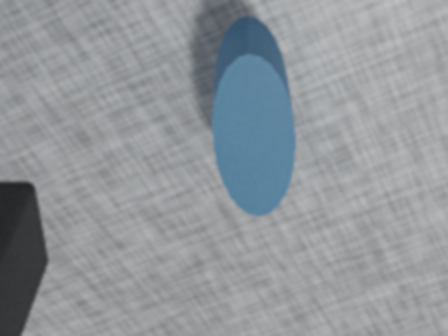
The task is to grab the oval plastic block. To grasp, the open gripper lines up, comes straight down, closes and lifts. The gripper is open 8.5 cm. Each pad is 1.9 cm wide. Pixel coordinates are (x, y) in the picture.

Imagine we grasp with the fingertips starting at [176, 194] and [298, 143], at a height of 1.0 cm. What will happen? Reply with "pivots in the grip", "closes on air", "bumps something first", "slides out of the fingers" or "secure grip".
slides out of the fingers
